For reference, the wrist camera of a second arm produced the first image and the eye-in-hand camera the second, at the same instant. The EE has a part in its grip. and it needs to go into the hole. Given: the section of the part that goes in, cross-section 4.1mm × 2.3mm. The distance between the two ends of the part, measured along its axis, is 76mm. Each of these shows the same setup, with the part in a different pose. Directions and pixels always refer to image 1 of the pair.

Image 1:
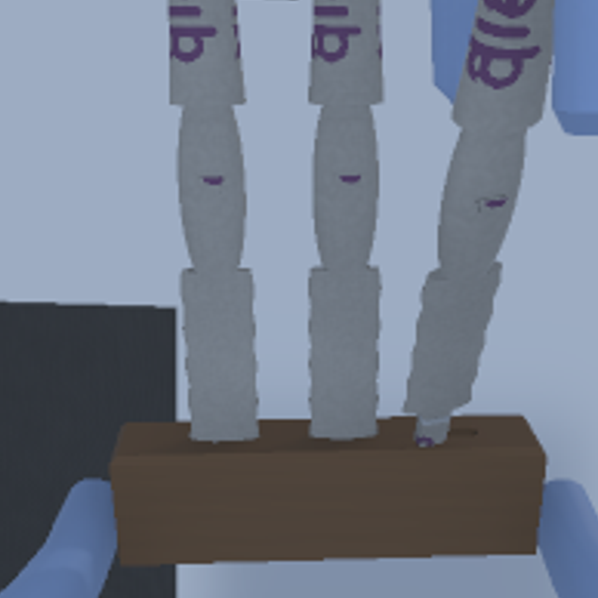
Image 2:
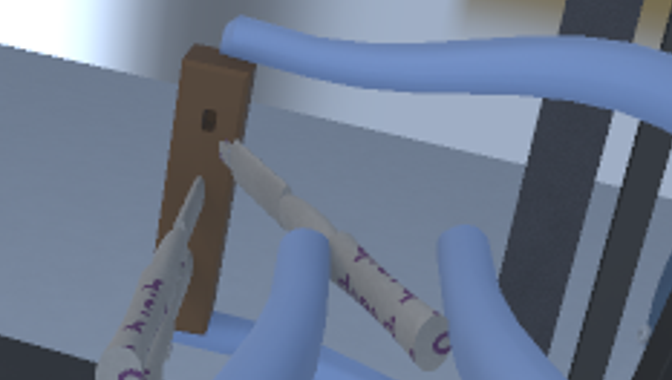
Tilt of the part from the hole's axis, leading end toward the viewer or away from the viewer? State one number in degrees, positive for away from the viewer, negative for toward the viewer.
28
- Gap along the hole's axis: 0.8 mm

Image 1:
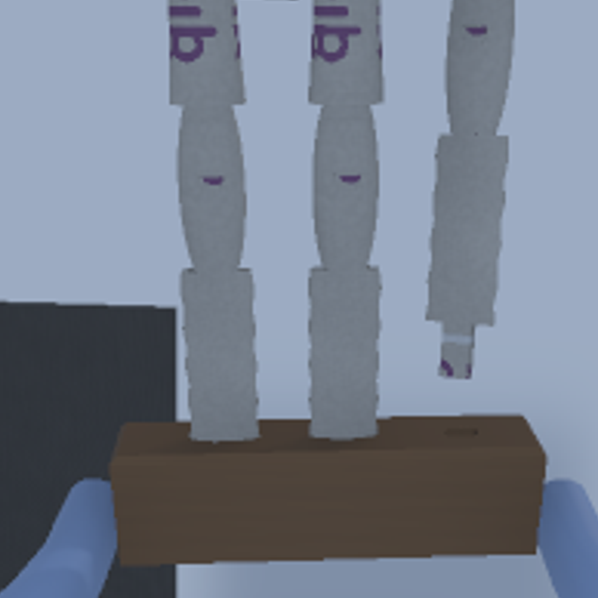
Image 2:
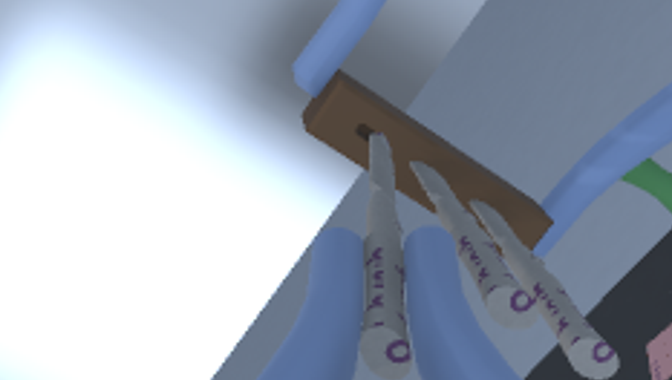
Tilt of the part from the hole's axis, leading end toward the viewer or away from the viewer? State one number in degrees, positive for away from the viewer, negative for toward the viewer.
-10
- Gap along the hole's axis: 8.5 mm

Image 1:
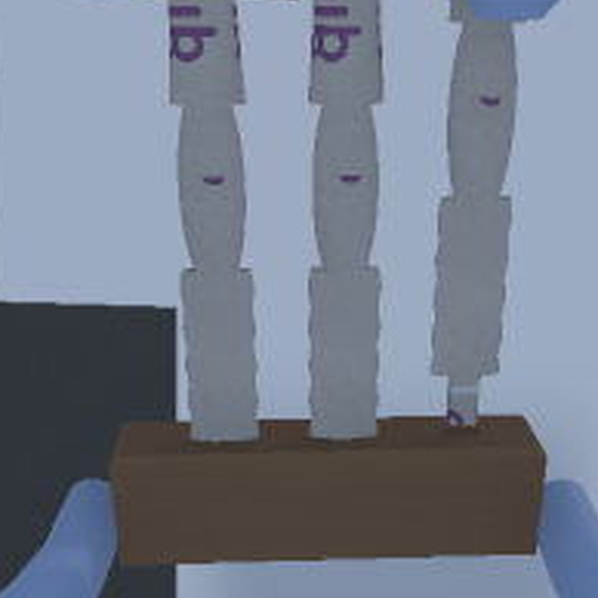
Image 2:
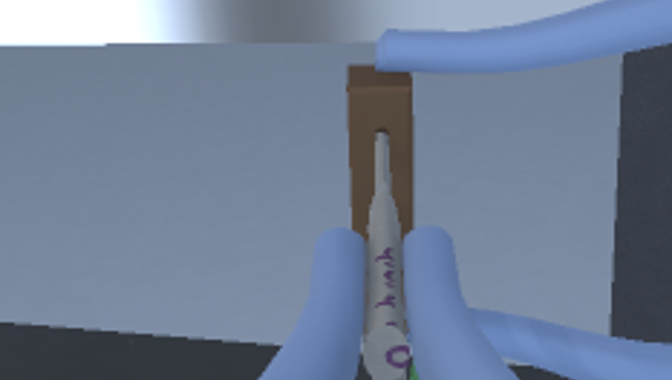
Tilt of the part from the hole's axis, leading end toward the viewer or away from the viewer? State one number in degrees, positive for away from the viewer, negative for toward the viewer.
0
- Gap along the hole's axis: 1.3 mm

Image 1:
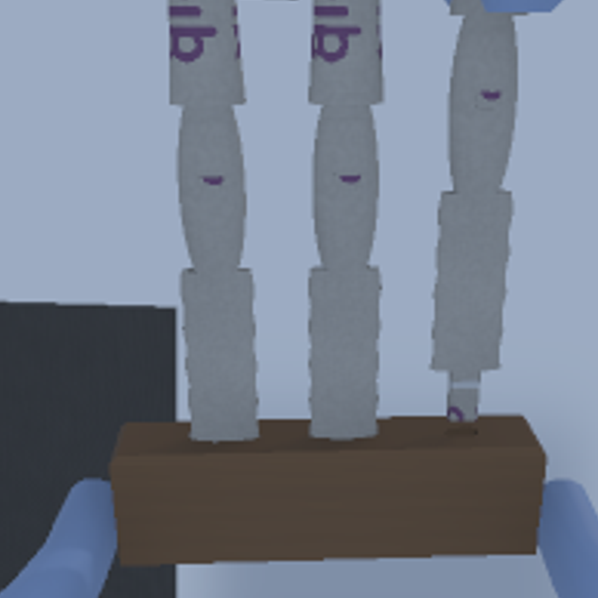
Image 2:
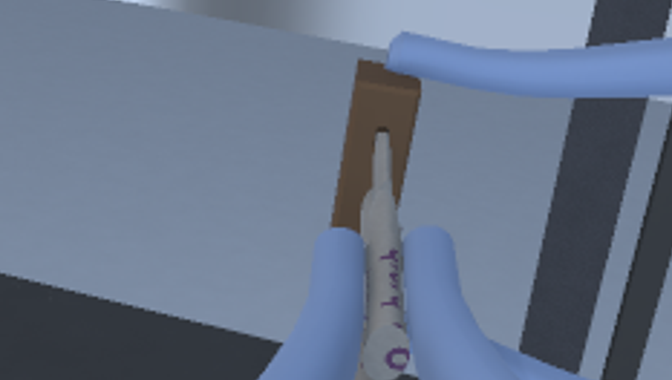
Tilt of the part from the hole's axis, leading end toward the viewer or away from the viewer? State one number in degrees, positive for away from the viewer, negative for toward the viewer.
0
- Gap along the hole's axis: 2.0 mm

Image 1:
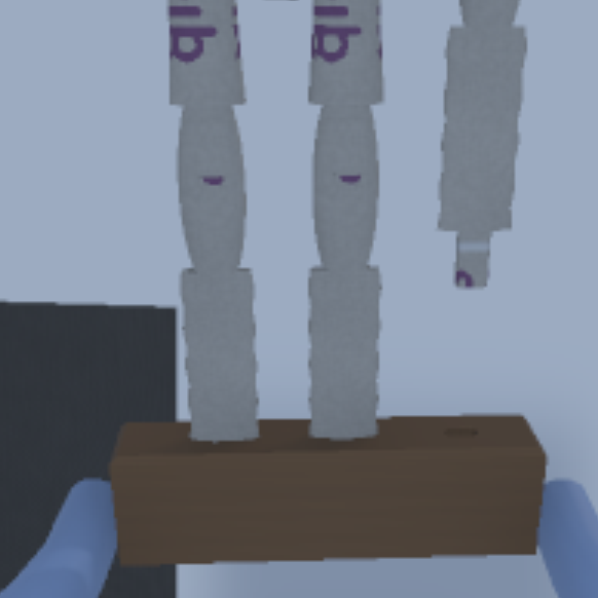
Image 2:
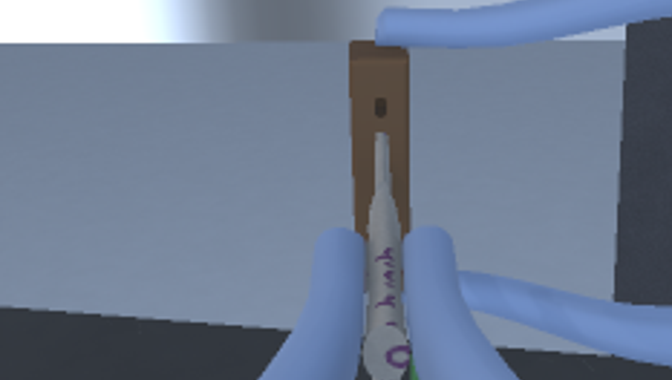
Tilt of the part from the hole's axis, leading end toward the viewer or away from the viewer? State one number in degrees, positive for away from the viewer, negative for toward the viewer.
0
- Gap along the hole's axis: 20.2 mm

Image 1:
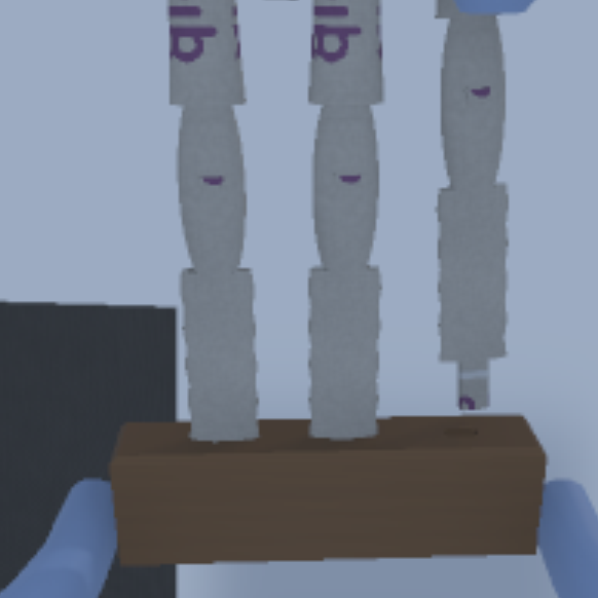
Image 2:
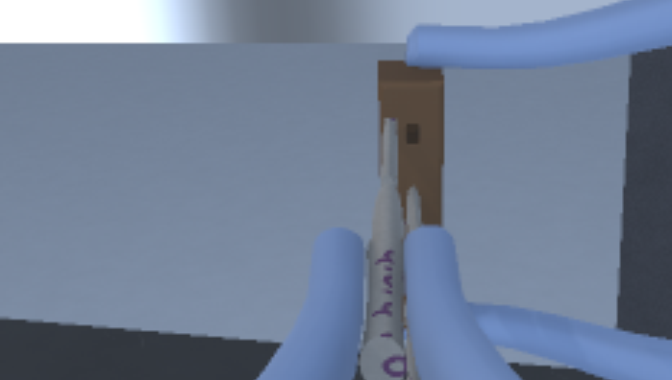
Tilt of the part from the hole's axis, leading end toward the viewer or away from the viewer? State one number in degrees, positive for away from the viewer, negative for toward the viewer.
-1
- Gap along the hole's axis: 1.8 mm
